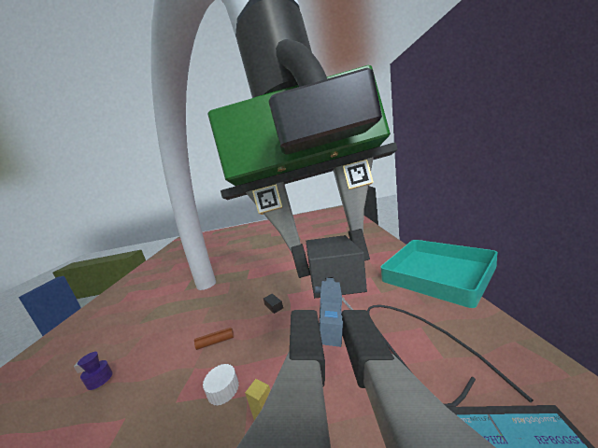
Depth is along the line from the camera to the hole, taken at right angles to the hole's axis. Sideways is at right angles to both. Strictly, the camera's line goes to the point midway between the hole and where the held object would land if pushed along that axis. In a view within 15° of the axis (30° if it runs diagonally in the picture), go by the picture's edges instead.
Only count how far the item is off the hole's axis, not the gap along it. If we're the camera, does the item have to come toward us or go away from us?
away from us
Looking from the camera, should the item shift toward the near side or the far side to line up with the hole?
Far side
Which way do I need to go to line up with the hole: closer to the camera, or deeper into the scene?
Deeper into the scene.
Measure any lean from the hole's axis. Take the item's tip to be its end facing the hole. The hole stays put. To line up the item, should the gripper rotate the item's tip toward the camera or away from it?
Rotate the tip 10° toward the camera.
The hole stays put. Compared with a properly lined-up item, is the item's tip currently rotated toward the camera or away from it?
The tip is rotated 10° away from the camera.
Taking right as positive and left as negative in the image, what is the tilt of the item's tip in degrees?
5°
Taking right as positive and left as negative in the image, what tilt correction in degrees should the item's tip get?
-5°
